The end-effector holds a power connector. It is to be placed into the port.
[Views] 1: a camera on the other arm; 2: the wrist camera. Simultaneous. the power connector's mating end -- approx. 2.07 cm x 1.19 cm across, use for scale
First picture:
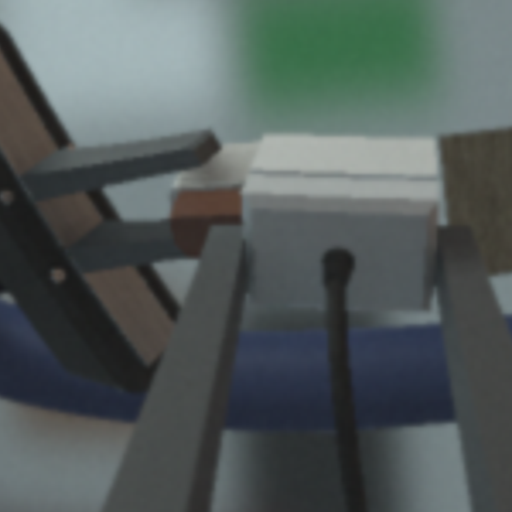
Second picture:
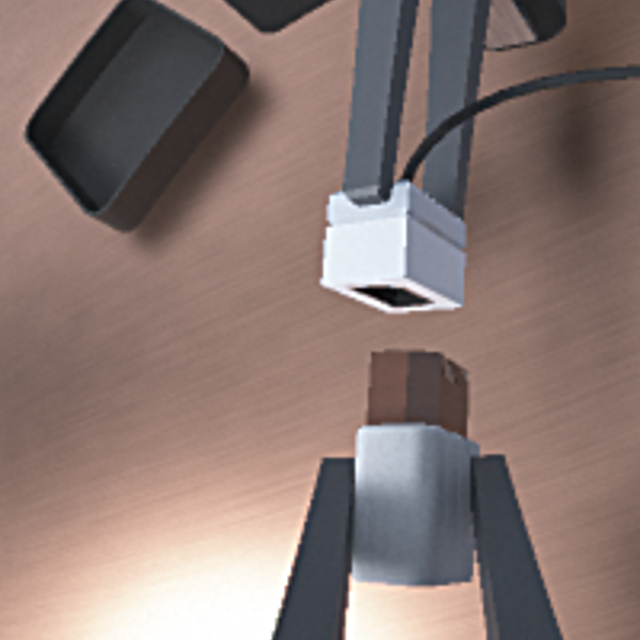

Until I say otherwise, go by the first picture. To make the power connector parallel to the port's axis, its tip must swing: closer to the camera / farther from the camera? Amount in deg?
4° farther

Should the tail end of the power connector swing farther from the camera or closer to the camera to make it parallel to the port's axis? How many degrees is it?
4° closer

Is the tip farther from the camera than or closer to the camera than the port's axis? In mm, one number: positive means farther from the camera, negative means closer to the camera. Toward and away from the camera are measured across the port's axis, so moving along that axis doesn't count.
34.3

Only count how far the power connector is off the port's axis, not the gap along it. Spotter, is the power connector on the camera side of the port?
No

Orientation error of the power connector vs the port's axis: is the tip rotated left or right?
Right

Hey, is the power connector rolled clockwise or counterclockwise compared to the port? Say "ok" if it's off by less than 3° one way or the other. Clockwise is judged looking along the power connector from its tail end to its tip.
Clockwise
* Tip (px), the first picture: (215, 237)
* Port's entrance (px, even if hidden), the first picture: (348, 190)
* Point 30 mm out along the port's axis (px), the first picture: (357, 125)
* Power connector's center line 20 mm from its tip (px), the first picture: (226, 198)
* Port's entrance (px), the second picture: (395, 296)
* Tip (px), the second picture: (425, 363)
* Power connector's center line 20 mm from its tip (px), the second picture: (420, 472)
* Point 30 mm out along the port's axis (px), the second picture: (388, 419)
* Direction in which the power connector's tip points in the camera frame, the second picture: [0.05, -0.94, 0.33]
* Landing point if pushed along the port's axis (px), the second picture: (431, 248)
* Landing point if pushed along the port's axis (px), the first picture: (193, 292)

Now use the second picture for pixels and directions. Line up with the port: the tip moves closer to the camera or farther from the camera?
Farther

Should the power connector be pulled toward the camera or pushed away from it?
pushed

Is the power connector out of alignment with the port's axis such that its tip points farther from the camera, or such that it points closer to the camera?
Farther

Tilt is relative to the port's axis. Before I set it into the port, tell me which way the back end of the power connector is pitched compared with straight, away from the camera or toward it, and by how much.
Toward the camera by 5°
